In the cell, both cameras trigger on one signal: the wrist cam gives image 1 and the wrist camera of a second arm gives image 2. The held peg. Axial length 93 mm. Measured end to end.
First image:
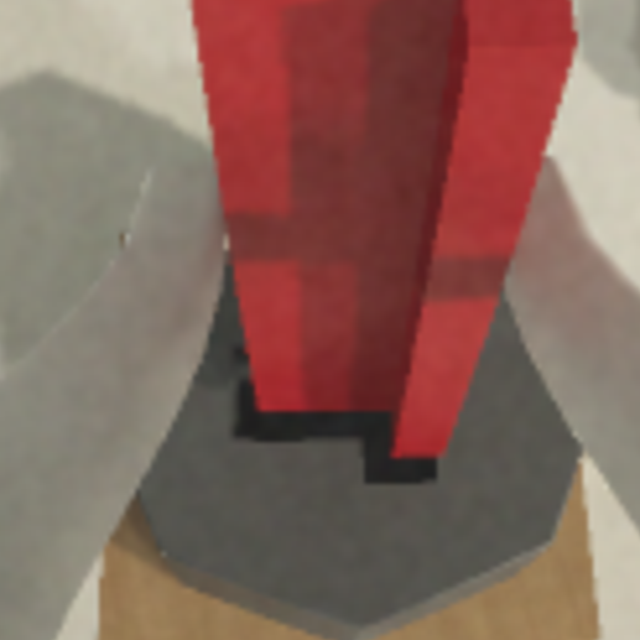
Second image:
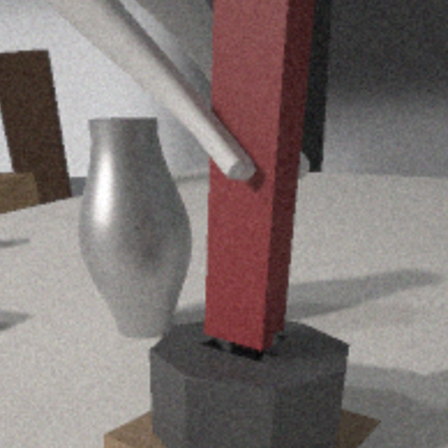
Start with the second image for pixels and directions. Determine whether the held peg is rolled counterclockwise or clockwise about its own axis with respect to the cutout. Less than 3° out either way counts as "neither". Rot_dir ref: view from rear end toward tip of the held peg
neither

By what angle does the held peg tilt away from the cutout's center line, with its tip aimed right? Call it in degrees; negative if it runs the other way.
-0.9

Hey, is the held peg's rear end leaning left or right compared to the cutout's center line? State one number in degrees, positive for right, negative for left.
0.9

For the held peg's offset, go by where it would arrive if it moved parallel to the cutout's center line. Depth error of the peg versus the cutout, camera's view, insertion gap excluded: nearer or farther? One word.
nearer

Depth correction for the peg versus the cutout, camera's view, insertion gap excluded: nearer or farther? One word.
farther

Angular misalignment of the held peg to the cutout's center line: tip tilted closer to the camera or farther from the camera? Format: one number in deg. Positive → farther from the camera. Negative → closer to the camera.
-1.2
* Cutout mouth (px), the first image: (332, 393)
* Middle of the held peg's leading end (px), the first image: (350, 374)
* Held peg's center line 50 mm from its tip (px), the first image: (358, 208)
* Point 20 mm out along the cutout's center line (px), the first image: (337, 344)
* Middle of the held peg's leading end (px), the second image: (252, 333)
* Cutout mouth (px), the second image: (252, 342)
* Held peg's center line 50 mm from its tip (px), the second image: (264, 162)
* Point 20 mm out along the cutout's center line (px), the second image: (255, 281)
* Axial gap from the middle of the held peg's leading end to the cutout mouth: 4 mm
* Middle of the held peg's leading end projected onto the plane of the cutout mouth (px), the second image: (252, 345)
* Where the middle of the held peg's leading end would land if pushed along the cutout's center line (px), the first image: (348, 383)
